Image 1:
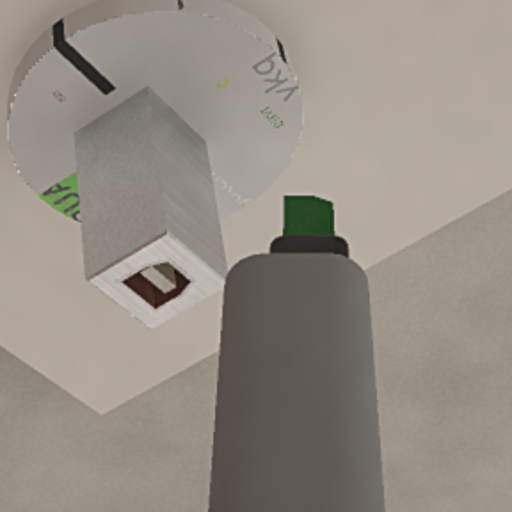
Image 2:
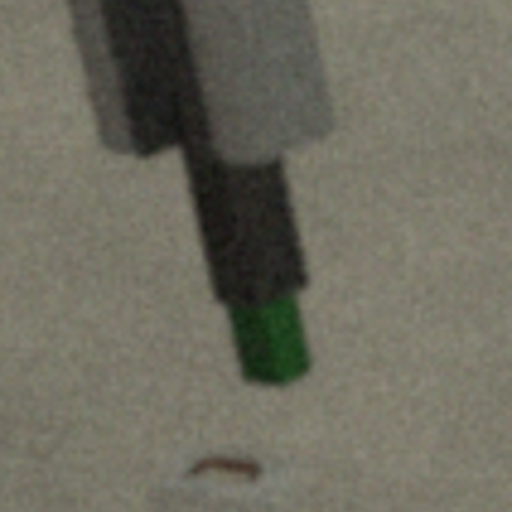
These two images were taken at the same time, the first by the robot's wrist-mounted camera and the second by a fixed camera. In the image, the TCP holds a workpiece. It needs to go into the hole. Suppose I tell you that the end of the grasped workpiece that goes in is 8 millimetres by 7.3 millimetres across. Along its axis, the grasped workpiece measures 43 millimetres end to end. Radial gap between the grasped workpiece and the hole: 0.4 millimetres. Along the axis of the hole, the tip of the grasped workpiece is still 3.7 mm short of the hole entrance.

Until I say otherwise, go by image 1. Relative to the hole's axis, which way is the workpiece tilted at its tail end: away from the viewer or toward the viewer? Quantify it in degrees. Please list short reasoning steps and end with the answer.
If it were straight, the workpiece would be seen about 46° from end-on
It's seen about 33° from end-on
Its tail end leans 46 - 33 = 13° toward the viewer, so its tip points away from the viewer
Answer: Toward, 13 degrees

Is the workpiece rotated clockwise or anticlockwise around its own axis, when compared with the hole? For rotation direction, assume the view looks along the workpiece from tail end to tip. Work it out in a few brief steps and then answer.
Across its tip, its midline runs from [283, 217] to [333, 217]
Matched to the hole, that would run from [288, 229] to [329, 205]
So it's rolled about 34° clockwise
Answer: Clockwise

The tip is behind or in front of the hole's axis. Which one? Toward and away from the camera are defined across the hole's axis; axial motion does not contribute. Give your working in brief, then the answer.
Image 1: tip at [308, 217], hole at [158, 283]
Image 2: tip at [281, 377], hole at [227, 469]
Let g be the gap along the axis, d the offset away from image 1's camera, and s the offset to the right in image 1
s ≈ 24.0 mm
In image 1 it looks -6.9 mm out along the axis: 0.74 g + 0.67 d - 0.05 s = -6.9
In image 2 it looks 13.0 mm out along the axis: 0.93 g - 0.24 d + 0.27 s = 13.0
Solving: g = 3.7 mm, d = -12.6 mm
Answer: In front

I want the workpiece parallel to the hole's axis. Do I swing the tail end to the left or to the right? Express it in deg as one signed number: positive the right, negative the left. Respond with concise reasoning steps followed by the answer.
Tip at [308, 217]
10 mm back along its center line: [308, 255]
If it were straight, that would be at [319, 266]
The difference has a component of 9.2 px to the left
At about 7.02 px/mm, that's 9.2 / 7.02 = 1.3 mm
Its tail end leans asin(1.3 / 10) = 7° that way, so its tip points to the right
Answer: 7
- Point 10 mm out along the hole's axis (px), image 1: [164, 332]
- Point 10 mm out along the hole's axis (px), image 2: [231, 398]
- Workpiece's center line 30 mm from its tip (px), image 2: [234, 168]
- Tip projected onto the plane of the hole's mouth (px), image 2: [279, 402]
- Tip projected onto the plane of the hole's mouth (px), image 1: [304, 200]

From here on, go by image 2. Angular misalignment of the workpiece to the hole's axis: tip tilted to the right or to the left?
Right
